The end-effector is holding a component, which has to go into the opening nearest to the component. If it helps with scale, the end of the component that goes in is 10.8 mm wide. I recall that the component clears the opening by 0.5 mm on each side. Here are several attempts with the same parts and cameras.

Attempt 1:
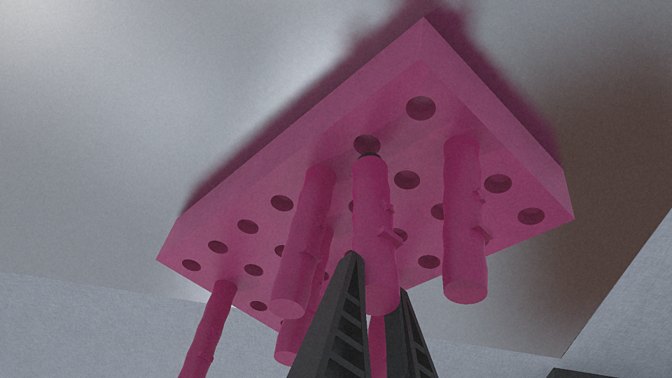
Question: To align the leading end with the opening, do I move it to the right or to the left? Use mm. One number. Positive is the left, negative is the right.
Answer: 2.3

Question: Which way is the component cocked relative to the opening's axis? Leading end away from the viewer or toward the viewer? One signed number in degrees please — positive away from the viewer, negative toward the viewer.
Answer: 11

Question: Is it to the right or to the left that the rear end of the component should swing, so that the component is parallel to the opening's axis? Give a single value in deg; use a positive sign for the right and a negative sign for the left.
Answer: -6

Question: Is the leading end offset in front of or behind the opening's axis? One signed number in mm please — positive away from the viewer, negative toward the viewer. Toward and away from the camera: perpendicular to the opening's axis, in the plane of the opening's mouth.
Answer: 2.4
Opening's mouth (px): (367,145)
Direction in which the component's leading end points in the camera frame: [0.03, -0.56, 0.83]

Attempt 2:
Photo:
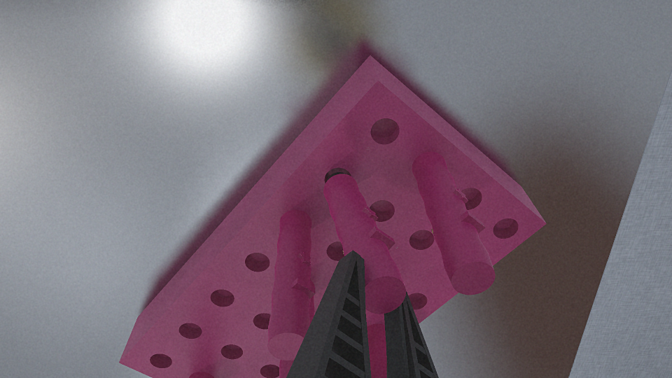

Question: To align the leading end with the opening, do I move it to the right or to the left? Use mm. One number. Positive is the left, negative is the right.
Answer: -0.1

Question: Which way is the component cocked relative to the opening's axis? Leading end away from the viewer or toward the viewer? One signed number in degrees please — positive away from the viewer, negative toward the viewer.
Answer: 5

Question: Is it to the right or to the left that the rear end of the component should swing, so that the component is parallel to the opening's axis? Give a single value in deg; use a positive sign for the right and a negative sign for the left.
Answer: -8

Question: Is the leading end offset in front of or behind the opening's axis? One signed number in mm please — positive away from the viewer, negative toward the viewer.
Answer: 0.4
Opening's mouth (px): (338,179)
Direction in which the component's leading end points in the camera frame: [-0.17, -0.43, 0.89]
